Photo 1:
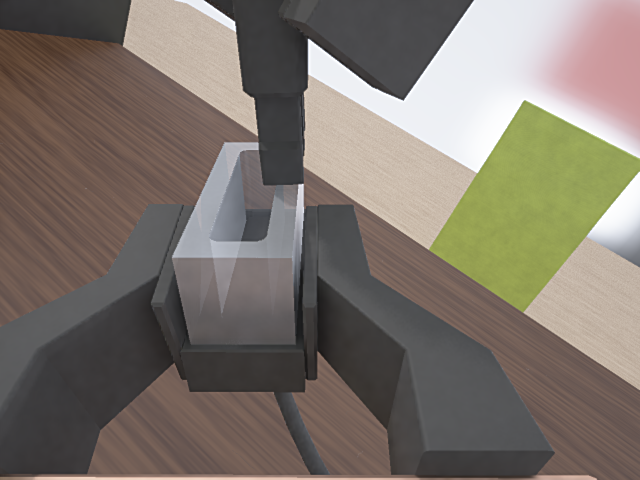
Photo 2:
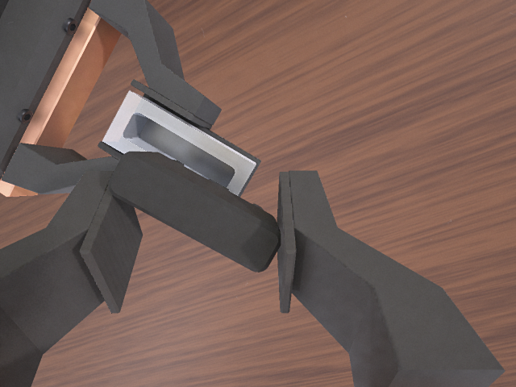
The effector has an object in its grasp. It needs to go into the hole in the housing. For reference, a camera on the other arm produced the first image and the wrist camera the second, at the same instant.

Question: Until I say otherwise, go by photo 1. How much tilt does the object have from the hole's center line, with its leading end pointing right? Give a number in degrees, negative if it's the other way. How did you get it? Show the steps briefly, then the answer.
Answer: Leading end at (286, 152)
20 mm back along its center line: (280, 55)
If it were straight, that would be at (282, 55)
The difference has a component of 2.7 px left
At about 5.17 px/mm, that's 2.7 / 5.17 = 0.5 mm
Its back end leans asin(0.5 / 20) = 1° that way, so its leading end points right
=> 1
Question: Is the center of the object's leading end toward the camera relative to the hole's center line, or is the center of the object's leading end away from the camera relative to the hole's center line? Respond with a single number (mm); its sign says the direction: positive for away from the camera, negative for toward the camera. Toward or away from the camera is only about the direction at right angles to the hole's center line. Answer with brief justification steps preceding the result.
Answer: Leading end at (286, 152), hole at (251, 187)
Gap along the axis ≈ 0.6 mm
Pushed straight in, it lands at (286, 154)
Its miss has a component of 31.3 px away from the camera
Scale that way ≈ 2.09 px/mm
Offset = 31.3 / 2.09 = 15.0 mm
=> 15.0
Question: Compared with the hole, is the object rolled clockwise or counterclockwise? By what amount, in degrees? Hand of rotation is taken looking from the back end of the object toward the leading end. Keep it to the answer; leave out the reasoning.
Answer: counterclockwise, 1 deg
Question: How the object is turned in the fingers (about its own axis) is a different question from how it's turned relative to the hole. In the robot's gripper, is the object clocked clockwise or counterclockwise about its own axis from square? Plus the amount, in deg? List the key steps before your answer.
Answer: Across its leading end, its midline runs from (268, 152) to (304, 151)
Square in the fingers, that would run from (270, 156) to (302, 148)
So it's rolled about 29° clockwise
=> clockwise, 29 deg
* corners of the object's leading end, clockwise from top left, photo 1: (273, 127), (305, 126), (304, 184), (262, 185)
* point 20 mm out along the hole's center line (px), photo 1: (241, 79)
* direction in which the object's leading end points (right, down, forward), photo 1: [0.03, 0.83, 0.55]
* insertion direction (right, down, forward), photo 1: [0.00, 0.83, 0.55]
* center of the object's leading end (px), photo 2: (213, 194)
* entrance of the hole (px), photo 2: (179, 153)
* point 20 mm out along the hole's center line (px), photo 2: (163, 154)
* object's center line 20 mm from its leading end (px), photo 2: (206, 202)
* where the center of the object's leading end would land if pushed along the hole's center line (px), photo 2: (213, 194)
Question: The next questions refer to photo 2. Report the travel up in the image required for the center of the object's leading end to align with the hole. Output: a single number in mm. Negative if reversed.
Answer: 13.1
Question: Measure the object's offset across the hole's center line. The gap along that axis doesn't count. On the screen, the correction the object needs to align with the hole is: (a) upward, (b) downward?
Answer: (a) upward
